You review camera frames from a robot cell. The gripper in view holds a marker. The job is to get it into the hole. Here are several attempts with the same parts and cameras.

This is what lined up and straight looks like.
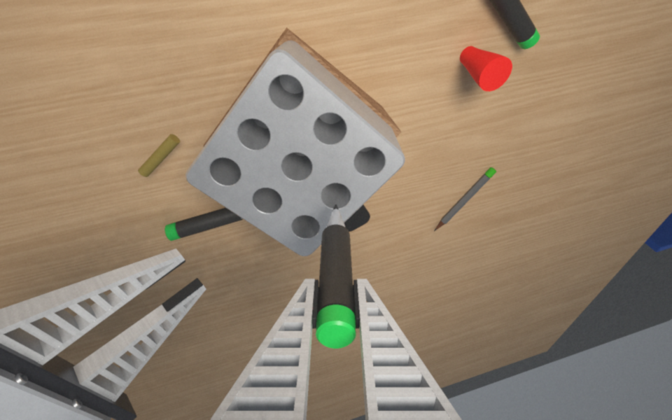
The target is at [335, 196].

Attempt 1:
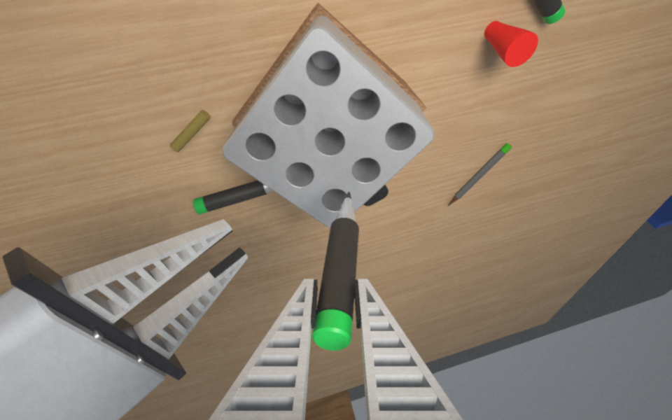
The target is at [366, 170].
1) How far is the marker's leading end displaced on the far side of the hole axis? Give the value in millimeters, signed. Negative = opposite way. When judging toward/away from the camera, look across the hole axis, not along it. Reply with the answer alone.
-1.9
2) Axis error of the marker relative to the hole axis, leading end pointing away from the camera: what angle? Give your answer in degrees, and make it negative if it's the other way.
-3
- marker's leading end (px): [349, 192]
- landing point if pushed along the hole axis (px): [347, 170]

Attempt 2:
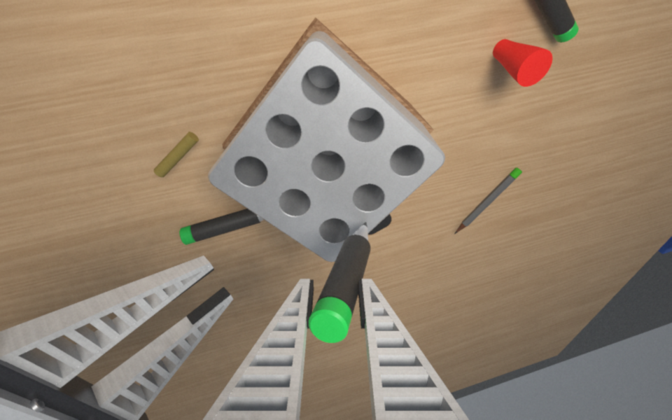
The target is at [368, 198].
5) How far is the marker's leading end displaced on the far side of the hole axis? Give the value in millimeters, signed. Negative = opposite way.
17.2
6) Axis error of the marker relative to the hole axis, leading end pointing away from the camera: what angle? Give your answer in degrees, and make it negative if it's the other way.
11
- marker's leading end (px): [365, 223]
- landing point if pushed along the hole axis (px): [365, 222]

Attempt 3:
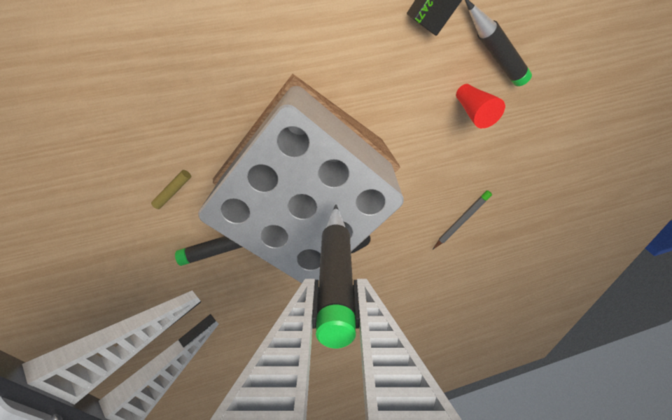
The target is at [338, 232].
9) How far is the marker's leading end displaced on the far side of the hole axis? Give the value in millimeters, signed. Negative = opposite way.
-28.9
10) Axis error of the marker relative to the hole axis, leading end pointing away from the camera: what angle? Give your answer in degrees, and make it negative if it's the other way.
0
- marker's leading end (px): [335, 205]
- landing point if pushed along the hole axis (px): [335, 196]

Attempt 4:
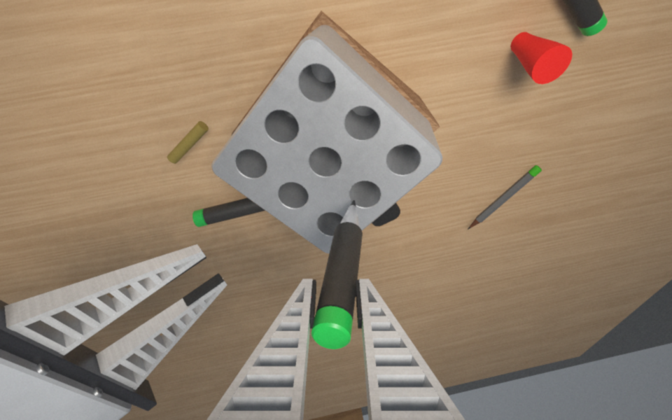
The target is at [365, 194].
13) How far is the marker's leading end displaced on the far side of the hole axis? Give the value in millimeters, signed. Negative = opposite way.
3.9
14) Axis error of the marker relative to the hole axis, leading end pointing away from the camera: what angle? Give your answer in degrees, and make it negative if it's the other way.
0
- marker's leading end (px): [353, 201]
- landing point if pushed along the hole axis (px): [354, 199]

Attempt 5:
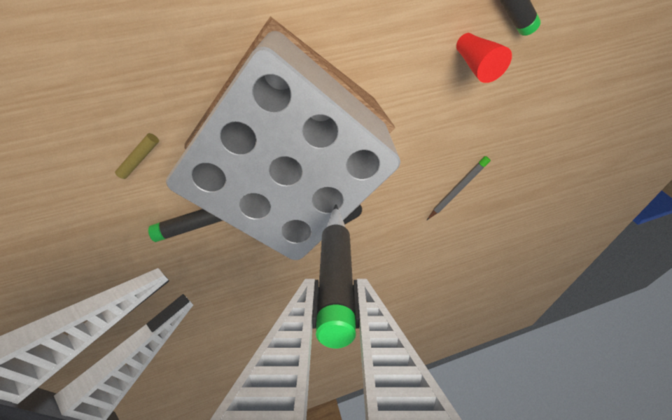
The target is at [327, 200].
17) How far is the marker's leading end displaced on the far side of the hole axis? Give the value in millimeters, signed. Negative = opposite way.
3.5
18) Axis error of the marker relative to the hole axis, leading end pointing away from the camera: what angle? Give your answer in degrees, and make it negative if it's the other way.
4
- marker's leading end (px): [335, 205]
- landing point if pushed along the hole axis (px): [335, 204]

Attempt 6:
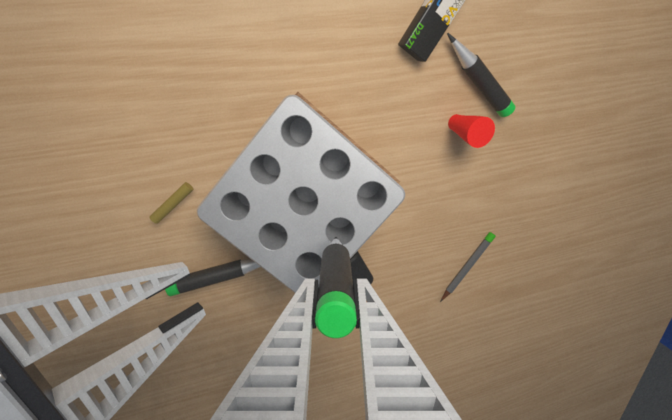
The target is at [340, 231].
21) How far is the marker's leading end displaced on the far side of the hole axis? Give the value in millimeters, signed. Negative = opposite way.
1.2
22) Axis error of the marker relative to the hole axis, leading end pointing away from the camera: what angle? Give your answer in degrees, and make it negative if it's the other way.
0
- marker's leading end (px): [335, 237]
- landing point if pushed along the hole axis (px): [335, 233]

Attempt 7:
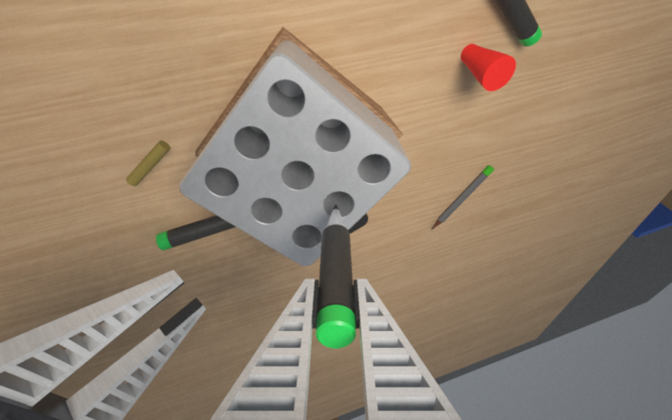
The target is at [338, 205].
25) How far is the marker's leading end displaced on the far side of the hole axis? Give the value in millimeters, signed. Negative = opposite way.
-0.2
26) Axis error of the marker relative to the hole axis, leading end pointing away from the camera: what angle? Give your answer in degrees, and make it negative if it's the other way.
2
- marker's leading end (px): [335, 205]
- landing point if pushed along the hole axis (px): [335, 205]
